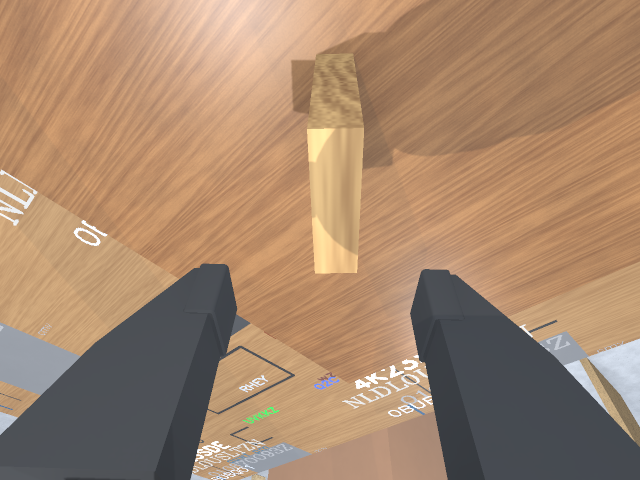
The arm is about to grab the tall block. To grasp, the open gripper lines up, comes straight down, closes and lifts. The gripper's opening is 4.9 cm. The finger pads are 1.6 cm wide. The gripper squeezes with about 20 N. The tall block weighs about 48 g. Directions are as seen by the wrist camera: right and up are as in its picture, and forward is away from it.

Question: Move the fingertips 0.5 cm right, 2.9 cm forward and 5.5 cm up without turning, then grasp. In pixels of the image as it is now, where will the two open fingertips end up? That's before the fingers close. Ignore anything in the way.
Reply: (266, 118) and (407, 121)

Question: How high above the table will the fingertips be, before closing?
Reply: 5.7 cm

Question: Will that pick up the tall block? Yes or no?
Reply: Yes
